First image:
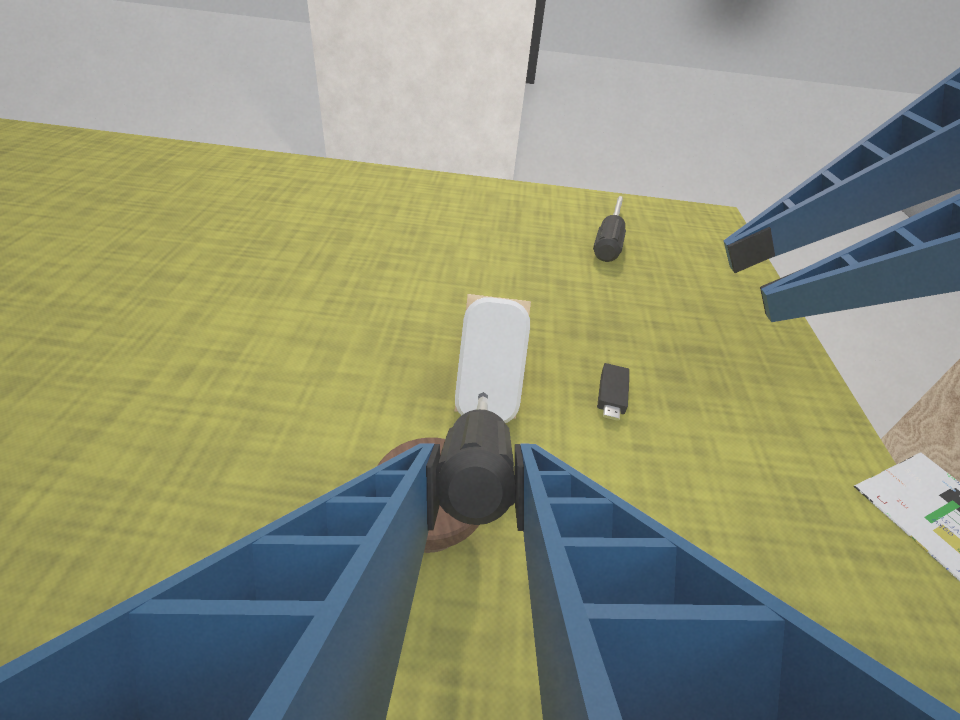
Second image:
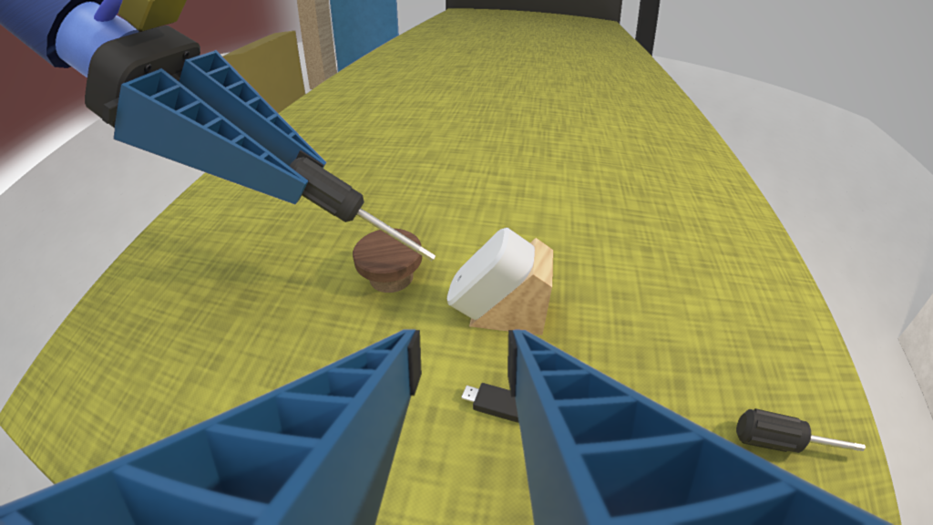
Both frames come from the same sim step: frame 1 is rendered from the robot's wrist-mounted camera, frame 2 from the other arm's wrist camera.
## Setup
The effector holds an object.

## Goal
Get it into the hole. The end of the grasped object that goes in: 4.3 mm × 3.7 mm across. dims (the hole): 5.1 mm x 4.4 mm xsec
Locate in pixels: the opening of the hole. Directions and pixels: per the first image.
(482, 397)

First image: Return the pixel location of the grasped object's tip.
(483, 401)

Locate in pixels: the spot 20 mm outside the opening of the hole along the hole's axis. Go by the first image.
(482, 407)

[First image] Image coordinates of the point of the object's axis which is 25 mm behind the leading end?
(481, 415)

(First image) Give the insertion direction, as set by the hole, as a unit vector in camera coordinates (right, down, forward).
[0.02, -0.13, 0.99]

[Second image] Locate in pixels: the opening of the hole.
(459, 278)

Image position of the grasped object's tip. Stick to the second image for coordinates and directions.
(433, 258)

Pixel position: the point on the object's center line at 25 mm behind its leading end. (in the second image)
(396, 235)

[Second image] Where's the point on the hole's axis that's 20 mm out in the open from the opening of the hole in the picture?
(430, 260)

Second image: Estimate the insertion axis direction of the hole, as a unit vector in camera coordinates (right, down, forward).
[0.81, 0.52, 0.27]

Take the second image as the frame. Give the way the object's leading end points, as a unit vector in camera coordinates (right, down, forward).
[0.81, 0.52, 0.27]

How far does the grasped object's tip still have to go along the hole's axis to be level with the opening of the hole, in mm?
19.7 mm

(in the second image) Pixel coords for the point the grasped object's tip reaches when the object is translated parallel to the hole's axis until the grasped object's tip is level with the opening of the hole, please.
(461, 276)

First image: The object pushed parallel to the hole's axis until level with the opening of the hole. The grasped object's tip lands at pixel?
(483, 391)

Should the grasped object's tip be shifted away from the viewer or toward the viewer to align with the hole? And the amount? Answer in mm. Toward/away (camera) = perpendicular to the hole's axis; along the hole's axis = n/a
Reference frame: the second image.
1.8 mm away

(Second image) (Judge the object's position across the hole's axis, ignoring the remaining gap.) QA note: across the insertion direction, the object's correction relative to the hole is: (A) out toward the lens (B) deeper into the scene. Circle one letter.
B
